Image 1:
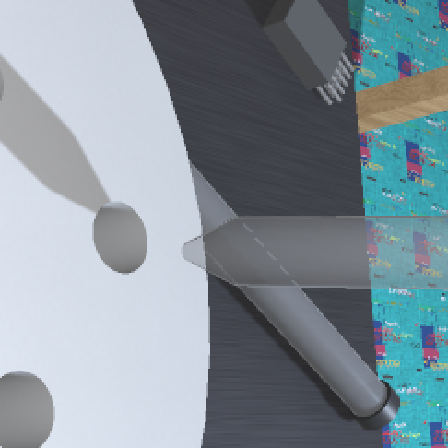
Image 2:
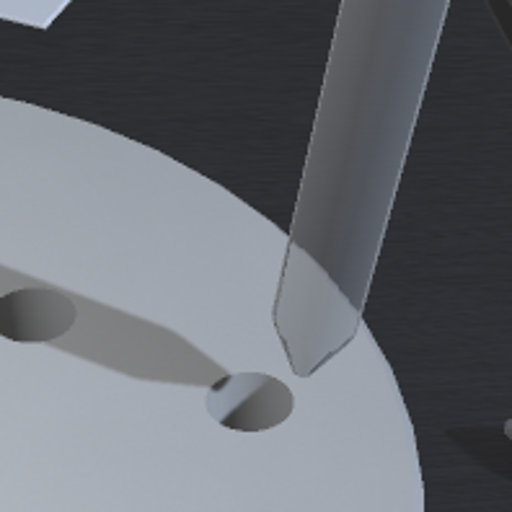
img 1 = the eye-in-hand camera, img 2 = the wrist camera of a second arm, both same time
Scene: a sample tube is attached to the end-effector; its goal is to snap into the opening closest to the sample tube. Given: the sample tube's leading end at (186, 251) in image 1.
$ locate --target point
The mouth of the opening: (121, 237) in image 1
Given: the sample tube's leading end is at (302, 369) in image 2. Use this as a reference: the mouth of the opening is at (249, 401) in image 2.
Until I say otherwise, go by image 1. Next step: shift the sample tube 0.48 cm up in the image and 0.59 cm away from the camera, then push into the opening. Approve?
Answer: Not yet. That move goes the wrong way. Swing the sample tube's back end 11° up in the image and 5° towards the camera, pivoting on its leading end. Move the sample tube 0.48 cm up in the image and 0.59 cm towards the camera. Then push it straight in.
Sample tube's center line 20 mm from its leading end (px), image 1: (287, 251)
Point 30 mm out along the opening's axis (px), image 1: (258, 204)
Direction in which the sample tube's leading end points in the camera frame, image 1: [-0.92, -0.01, 0.39]
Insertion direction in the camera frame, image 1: [-0.86, 0.17, 0.48]
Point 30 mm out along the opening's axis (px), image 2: (247, 229)
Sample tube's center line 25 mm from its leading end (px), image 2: (334, 242)
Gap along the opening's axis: 0.81 cm
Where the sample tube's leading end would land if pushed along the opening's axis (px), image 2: (301, 412)
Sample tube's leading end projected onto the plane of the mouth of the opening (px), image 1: (152, 259)
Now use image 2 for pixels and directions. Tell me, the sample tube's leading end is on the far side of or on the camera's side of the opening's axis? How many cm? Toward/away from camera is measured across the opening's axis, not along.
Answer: 0.22 cm to the camera's side
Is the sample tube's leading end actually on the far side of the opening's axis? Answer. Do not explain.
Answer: No
